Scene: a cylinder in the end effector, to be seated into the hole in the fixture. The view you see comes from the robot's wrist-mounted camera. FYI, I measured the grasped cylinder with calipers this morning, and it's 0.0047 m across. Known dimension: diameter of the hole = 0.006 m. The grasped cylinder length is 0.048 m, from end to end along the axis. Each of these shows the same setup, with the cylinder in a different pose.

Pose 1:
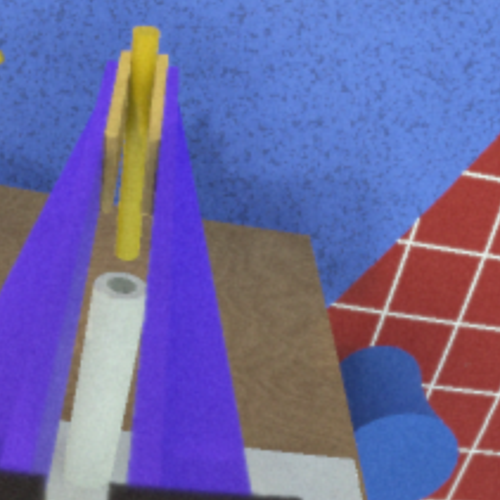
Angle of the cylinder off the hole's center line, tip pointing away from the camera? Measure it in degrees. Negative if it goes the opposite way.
6
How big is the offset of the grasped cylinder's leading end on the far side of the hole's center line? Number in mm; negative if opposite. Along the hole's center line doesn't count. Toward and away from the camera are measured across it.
1.8
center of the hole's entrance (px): [121, 285]

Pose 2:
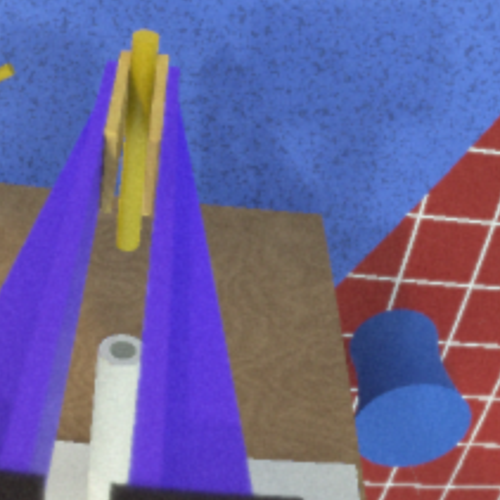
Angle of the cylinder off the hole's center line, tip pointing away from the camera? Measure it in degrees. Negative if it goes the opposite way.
5
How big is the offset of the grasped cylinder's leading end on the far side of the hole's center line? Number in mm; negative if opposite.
0.9
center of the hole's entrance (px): [123, 349]
